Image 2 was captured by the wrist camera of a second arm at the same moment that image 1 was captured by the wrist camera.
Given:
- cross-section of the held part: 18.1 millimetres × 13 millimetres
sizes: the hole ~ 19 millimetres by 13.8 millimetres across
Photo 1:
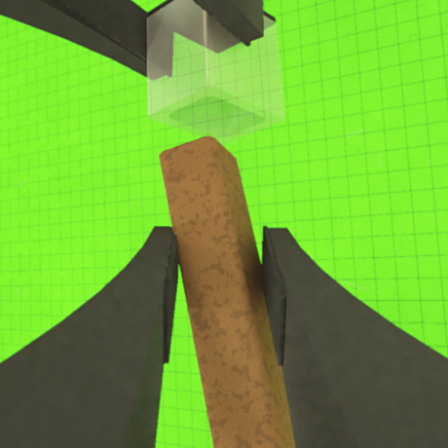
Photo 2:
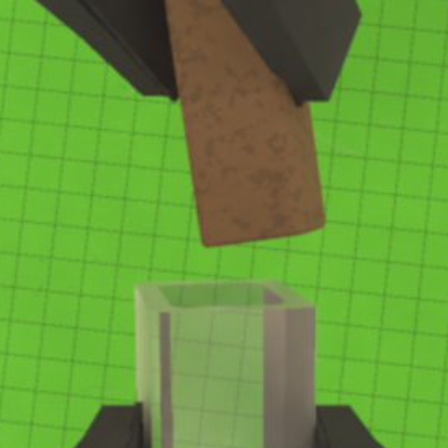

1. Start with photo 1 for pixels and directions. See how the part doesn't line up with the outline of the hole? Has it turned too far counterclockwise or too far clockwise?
clockwise
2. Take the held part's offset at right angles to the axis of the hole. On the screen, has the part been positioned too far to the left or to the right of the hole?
It has been positioned too far to the left.
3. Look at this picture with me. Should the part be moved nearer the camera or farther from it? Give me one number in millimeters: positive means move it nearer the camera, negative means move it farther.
+4 mm
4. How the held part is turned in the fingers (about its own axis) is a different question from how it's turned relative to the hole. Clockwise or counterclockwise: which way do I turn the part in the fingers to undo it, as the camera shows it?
clockwise
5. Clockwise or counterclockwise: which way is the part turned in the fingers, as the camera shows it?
counterclockwise
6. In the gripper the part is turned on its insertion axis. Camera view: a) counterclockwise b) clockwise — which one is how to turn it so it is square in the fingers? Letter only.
b
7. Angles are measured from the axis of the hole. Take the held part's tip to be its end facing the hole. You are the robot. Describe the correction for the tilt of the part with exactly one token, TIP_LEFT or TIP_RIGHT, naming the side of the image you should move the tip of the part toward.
TIP_RIGHT
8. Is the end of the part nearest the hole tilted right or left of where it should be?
left
